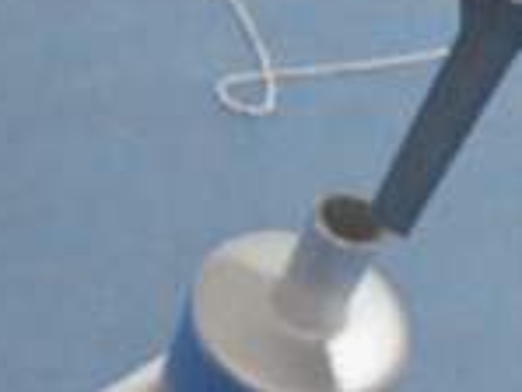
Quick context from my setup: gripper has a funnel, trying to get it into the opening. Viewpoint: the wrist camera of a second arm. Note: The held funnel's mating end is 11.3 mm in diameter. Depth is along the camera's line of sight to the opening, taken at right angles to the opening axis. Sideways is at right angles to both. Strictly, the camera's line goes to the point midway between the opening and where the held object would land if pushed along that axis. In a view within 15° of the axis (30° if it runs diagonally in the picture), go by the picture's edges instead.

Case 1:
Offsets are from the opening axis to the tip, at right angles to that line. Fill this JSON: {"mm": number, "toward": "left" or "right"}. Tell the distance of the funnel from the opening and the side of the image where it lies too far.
{"mm": 7, "toward": "right"}
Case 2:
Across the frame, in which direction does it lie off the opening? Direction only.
right
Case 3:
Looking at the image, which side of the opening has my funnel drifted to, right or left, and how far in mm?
Right, 7 mm
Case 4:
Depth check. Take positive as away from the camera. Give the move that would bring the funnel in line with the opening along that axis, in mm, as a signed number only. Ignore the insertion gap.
+5
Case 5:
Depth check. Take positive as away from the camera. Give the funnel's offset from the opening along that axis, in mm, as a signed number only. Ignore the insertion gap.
-5
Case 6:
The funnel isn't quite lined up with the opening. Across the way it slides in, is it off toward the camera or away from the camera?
toward
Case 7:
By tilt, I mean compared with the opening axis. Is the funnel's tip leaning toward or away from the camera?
It's leaning toward the camera.
